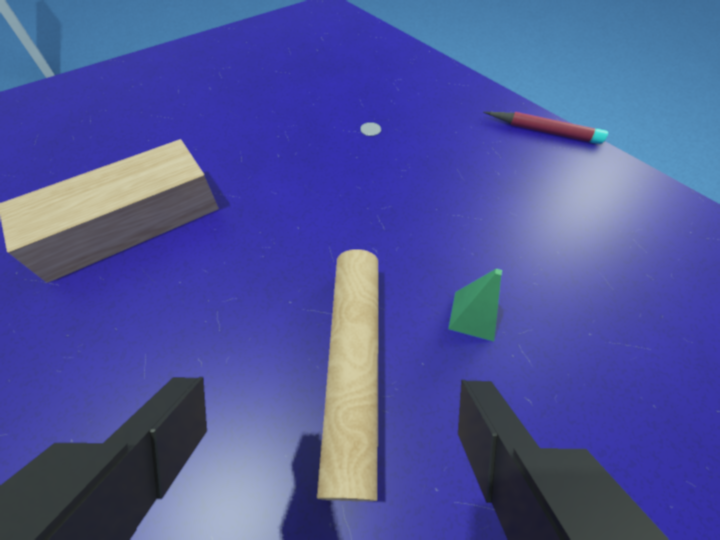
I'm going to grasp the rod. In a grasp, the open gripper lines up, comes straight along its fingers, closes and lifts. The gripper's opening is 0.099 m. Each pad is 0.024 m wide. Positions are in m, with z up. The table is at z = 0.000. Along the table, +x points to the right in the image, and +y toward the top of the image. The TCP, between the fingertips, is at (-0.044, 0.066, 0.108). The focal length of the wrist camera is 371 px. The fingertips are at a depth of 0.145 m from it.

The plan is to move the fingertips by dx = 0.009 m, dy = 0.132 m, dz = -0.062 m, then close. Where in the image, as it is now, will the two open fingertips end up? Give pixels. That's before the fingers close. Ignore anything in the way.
(288, 240) and (424, 242)

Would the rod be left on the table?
Yes.

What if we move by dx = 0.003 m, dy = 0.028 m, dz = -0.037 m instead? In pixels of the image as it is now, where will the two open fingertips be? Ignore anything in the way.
(249, 366) and (440, 369)

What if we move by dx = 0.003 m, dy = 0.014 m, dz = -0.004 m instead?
(223, 372) and (458, 375)
